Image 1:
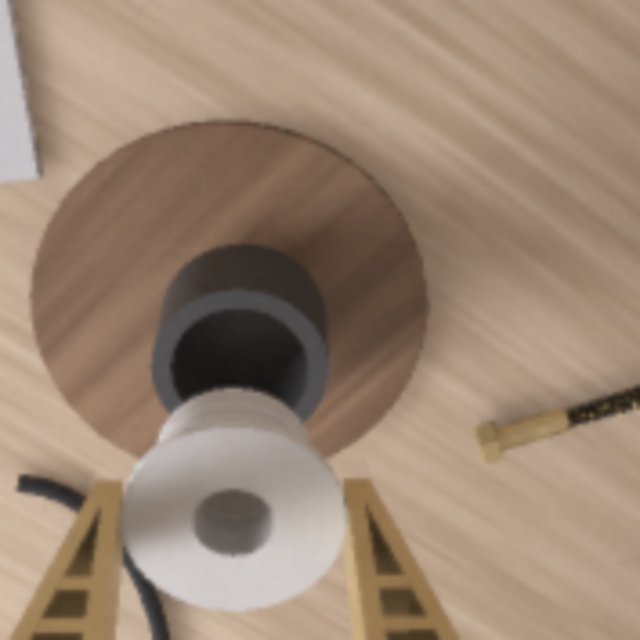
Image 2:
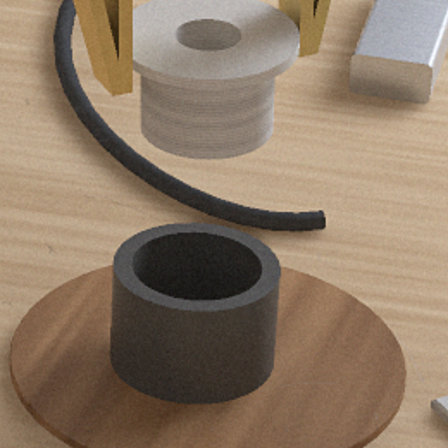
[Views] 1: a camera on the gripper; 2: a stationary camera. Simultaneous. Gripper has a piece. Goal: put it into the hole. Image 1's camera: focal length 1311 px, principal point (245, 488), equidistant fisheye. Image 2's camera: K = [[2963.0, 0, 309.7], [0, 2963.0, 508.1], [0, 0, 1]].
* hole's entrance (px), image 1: (239, 370)
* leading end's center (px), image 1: (233, 455)
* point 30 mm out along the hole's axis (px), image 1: (232, 463)
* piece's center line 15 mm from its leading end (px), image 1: (233, 511)
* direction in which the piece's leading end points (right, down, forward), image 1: [-0.01, -0.55, 0.83]
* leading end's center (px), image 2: (206, 125)
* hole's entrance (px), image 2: (197, 265)
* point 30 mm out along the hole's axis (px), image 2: (205, 120)
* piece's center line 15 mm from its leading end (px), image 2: (208, 50)
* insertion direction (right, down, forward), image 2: [-0.07, 0.81, 0.59]
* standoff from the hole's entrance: 29.6 mm
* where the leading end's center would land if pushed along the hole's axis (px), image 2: (198, 269)
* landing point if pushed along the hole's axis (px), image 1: (240, 364)

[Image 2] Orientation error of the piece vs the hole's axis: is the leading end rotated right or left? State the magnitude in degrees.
right, 2°

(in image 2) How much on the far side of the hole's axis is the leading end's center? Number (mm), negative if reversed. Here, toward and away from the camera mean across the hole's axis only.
-1.1

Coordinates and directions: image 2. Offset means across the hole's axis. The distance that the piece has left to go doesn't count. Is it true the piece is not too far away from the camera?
Yes
